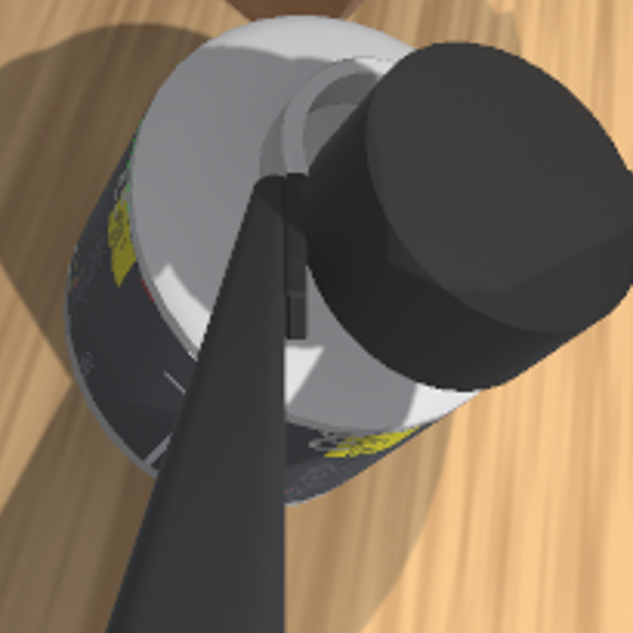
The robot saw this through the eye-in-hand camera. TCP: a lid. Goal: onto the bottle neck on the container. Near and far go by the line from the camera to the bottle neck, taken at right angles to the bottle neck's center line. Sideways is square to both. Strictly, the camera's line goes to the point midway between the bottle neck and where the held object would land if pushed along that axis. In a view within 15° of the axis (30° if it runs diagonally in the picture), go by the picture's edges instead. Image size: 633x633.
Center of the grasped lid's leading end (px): (432, 244)
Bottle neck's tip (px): (389, 153)
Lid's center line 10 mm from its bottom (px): (471, 209)
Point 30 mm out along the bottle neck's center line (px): (483, 47)
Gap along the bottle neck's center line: 12.6 mm
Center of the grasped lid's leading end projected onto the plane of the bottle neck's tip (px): (392, 281)
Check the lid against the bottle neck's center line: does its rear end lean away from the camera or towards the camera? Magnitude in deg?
5 degrees away
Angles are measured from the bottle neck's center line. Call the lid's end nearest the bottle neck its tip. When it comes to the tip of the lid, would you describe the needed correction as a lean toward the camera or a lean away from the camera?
Away
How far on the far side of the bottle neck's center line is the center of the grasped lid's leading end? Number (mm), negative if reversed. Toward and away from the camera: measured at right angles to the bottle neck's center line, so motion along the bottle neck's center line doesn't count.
-14.4
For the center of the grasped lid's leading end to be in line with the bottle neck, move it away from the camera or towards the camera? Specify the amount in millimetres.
14.4 mm away
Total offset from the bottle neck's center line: 19.0 mm
